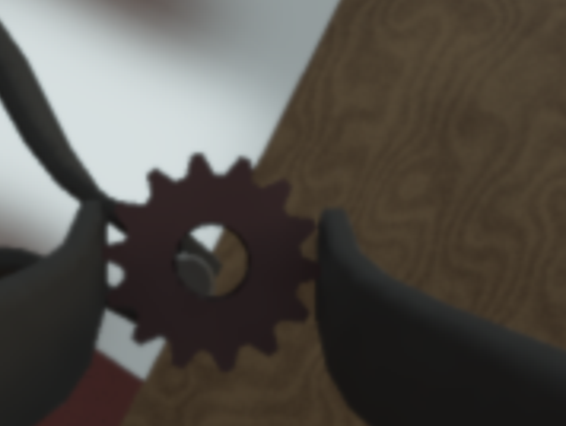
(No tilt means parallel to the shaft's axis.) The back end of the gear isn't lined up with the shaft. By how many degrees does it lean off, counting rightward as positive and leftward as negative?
-4°
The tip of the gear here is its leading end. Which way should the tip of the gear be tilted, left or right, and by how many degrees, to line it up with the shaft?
Left, 4 degrees
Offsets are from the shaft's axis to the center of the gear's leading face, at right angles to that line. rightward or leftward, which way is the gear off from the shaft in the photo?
rightward
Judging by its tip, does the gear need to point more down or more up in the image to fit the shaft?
down
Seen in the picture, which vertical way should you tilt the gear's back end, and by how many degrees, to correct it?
Up, 5°
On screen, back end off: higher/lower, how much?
Lower, 5°
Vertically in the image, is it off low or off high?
High
